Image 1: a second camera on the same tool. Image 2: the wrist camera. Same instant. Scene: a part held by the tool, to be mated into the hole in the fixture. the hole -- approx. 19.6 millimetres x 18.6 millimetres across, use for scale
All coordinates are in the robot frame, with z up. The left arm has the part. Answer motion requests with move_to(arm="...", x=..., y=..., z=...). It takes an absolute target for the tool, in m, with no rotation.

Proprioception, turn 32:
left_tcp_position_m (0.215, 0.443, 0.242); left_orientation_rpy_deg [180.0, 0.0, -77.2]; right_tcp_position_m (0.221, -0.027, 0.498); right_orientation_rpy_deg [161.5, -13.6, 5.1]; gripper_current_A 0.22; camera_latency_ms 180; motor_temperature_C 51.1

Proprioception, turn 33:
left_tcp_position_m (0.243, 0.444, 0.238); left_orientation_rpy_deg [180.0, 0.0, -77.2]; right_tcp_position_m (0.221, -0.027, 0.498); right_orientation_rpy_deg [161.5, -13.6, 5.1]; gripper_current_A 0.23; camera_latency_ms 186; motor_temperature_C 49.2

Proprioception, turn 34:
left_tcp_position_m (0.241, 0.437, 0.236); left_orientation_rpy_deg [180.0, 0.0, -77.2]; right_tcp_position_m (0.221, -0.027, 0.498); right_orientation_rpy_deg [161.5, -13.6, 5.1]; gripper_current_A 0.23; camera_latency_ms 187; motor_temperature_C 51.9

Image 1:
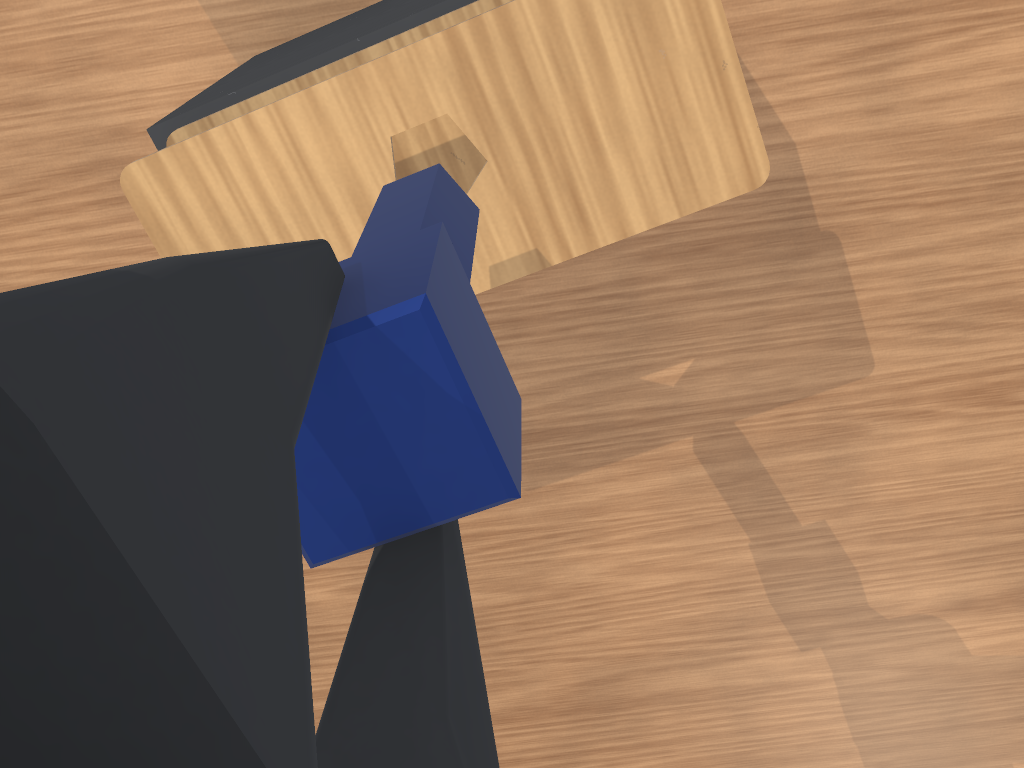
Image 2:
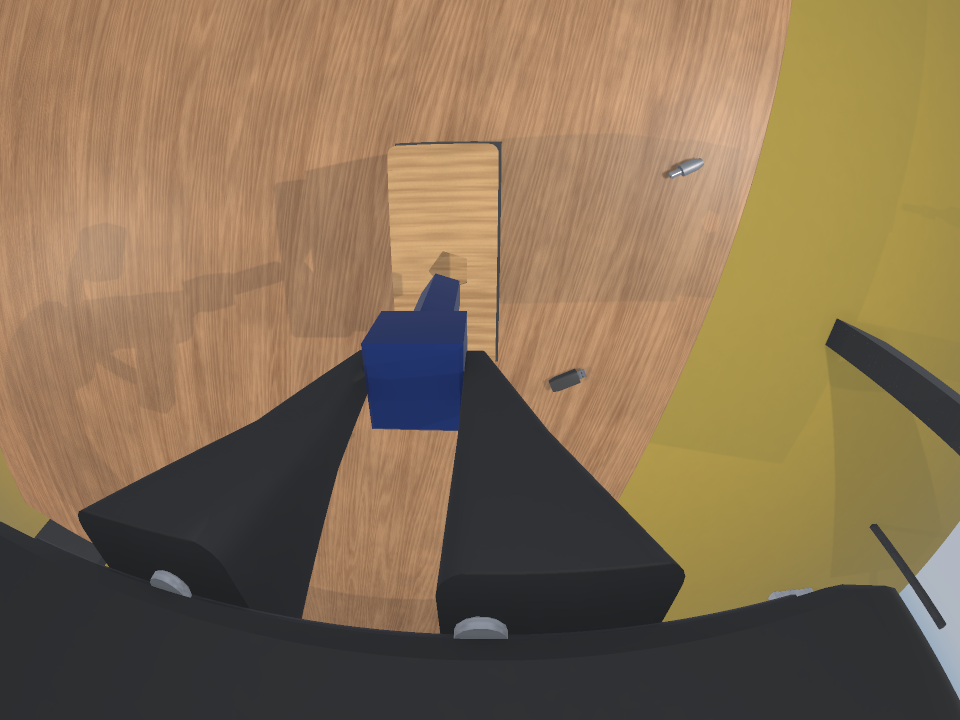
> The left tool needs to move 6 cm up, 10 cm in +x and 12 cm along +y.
move_to(arm="left", x=0.341, y=0.557, z=0.296)

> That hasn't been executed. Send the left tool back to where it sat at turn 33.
move_to(arm="left", x=0.243, y=0.444, z=0.238)
